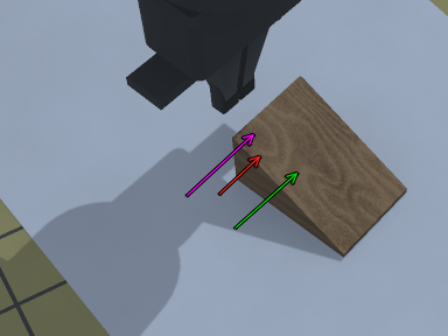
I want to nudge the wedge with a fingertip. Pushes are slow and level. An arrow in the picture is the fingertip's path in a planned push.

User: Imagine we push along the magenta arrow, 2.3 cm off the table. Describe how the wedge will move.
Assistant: It slides, and turns clockwise by about 25° (seen from above).
